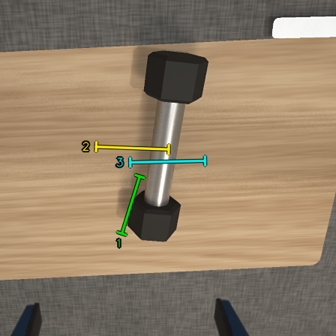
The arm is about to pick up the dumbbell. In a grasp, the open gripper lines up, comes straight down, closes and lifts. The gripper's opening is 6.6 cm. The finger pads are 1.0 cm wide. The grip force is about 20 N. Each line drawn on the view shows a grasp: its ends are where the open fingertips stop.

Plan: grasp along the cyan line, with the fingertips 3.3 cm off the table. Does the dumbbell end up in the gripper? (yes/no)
no
